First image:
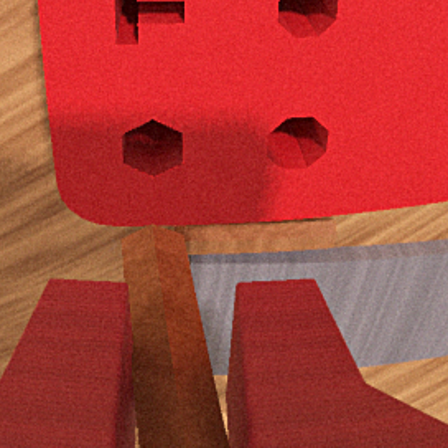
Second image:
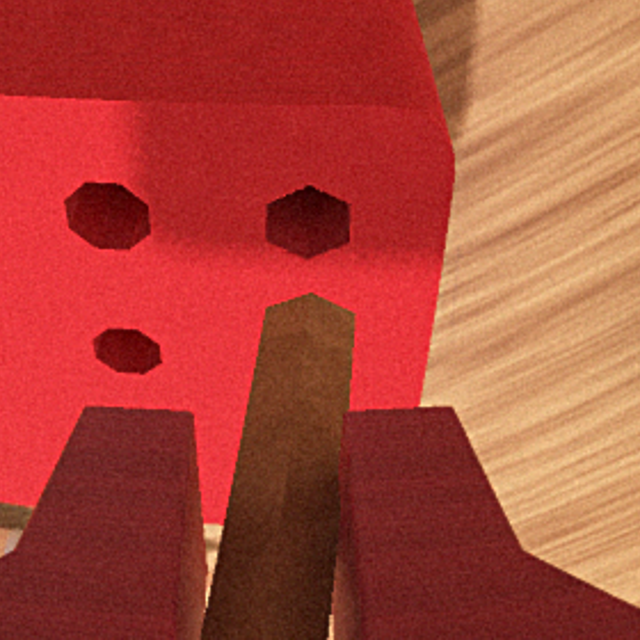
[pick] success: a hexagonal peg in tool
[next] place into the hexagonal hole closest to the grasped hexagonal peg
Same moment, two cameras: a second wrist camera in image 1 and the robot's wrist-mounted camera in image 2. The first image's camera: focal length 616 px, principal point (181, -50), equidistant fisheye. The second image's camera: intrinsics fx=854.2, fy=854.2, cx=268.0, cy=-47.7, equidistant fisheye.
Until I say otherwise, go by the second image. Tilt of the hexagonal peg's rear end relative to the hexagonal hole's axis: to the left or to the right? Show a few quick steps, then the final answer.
Leading end at (310, 326)
20 mm back along its center line: (280, 542)
If it were straight, that would be at (309, 543)
The difference has a component of 28.4 px to the left
At about 16.24 px/mm, that's 28.4 / 16.24 = 1.7 mm
Its rear end leans asin(1.7 / 20) = 5° that way, so its leading end points to the right
Answer: left

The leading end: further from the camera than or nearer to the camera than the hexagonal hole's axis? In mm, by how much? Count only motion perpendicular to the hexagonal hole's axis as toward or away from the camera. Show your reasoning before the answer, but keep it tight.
The second image: leading end at (310, 326), hexagonal hole at (308, 224)
The first image: leading end at (152, 248), hexagonal hole at (153, 149)
Let g be the gap along the axis, d the offset away from the second image's camera, and s the offset to the right in the second image
s ≈ 0.2 mm
In the second image it looks 8.2 mm out along the axis: 0.63 g + 0.78 d = 8.2
In the first image it looks 11.6 mm out along the axis: 0.55 g - 0.84 d + 0.04 s = 11.6
Solving: g = 16.6 mm, d = -2.9 mm
Answer: nearer, 2.9 mm

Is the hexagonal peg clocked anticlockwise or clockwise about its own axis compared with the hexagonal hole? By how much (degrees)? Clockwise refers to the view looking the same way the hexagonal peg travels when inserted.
0 degrees
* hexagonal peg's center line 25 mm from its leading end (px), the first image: (180, 434)
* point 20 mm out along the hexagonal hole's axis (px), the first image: (153, 249)
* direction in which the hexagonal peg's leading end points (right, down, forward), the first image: [-0.13, -0.24, 0.96]
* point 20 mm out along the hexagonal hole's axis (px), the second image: (307, 380)
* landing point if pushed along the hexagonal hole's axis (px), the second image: (310, 200)
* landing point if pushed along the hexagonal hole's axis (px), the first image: (152, 167)

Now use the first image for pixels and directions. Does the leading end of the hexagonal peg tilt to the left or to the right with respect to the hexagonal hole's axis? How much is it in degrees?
left, 5 degrees
